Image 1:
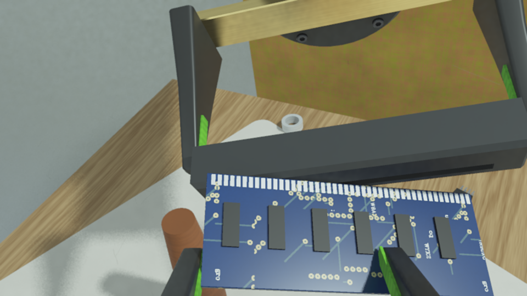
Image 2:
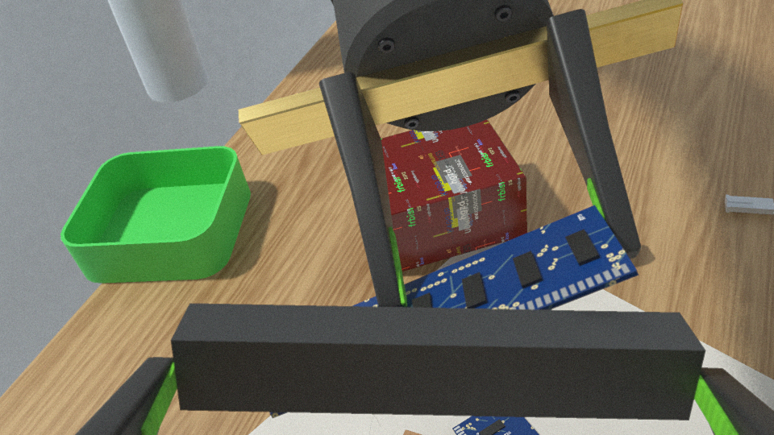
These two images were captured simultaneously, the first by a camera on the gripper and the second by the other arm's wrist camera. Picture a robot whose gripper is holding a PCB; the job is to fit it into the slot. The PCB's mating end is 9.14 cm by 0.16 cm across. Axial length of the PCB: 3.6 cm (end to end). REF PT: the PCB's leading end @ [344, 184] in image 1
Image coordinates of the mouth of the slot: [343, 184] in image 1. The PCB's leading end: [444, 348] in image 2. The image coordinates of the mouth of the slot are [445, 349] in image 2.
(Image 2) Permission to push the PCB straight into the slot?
Not yet. Roll the PCB 27° counterclockwise, as seen from its rear end. Then slide it straight in.

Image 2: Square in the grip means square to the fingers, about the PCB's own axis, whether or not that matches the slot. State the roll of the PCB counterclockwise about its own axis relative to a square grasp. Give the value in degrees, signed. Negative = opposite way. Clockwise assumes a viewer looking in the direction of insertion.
-11

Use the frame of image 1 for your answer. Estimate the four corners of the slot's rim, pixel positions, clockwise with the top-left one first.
[212, 198], [492, 163], [491, 168], [216, 201]

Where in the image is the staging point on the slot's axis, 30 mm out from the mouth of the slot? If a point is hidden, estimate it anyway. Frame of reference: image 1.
[352, 273]

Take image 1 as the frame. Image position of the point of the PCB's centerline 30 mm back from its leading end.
[352, 274]

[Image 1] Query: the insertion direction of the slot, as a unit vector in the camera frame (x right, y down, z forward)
[-0.01, -0.87, 0.49]

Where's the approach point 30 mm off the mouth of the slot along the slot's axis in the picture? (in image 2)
[438, 284]

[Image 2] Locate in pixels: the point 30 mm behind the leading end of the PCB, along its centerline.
[437, 283]

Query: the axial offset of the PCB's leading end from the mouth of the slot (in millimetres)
0.2 mm

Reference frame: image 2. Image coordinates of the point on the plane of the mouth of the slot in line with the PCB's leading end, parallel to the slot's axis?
[444, 349]

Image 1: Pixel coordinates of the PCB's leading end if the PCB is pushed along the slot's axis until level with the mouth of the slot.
[344, 184]
